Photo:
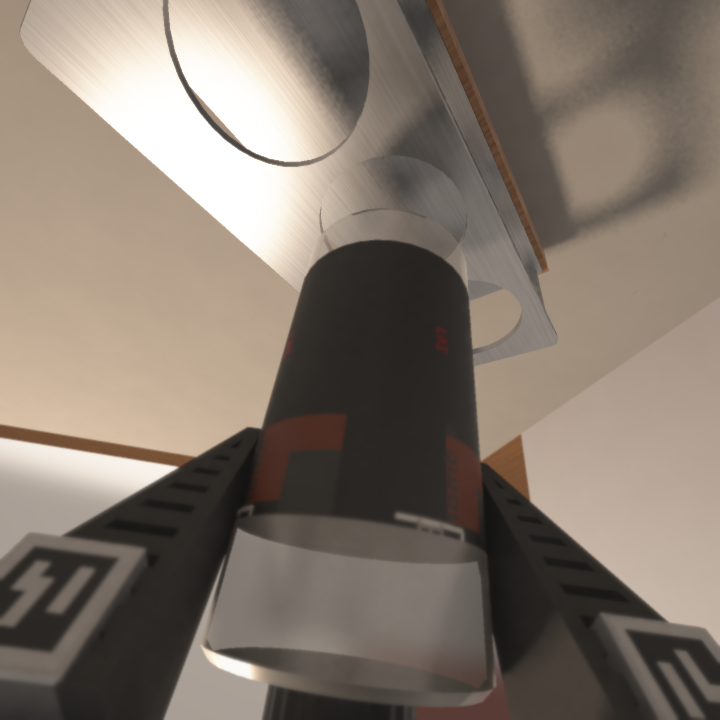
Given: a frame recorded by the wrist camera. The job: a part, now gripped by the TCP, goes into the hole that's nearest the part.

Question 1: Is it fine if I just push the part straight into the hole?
Yes. It's lined up and straight, so slide it straight in.
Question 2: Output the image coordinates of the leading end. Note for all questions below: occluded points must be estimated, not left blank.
(386, 274)
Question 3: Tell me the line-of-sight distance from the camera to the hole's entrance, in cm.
17.1 cm
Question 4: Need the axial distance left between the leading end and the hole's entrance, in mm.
28 mm
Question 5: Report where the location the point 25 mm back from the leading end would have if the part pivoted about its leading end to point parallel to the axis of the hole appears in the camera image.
(381, 322)
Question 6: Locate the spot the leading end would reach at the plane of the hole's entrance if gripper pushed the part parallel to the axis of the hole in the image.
(391, 230)
